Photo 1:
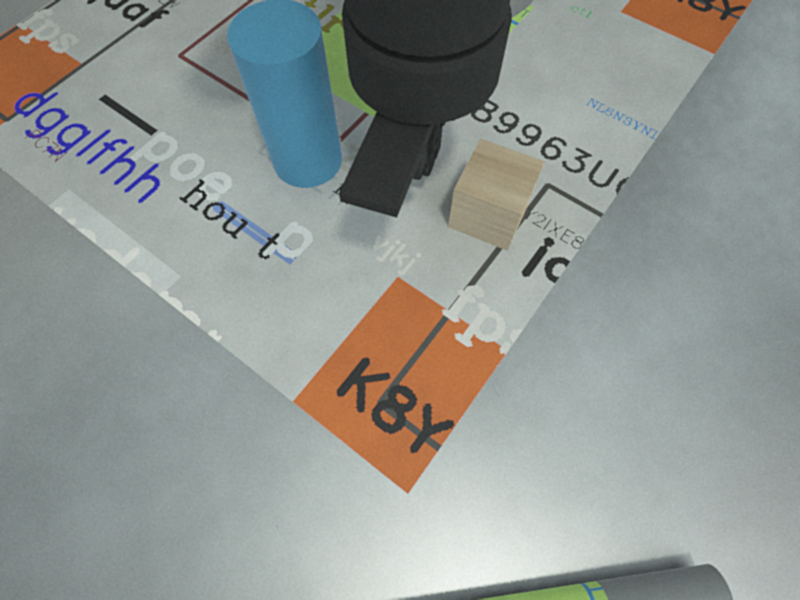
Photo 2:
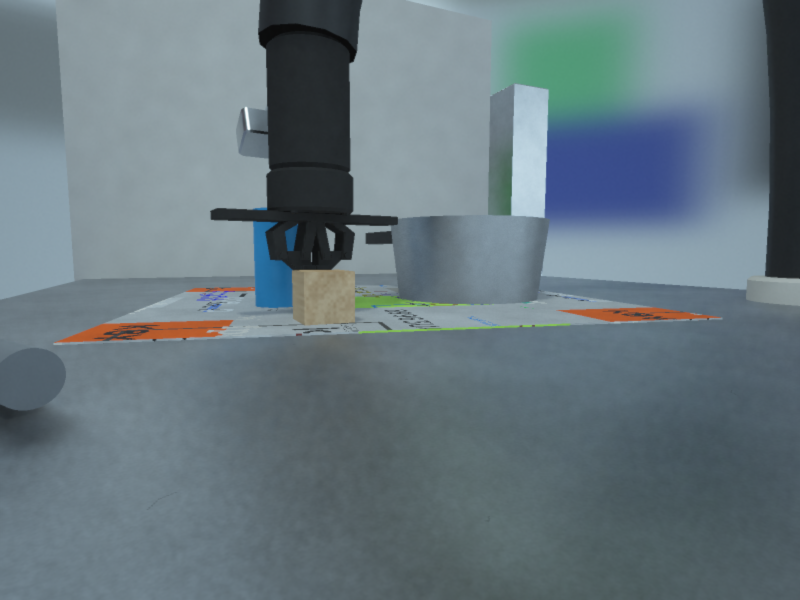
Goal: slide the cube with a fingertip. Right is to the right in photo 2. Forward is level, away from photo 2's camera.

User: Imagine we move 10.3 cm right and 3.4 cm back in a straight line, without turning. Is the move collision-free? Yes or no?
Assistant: No
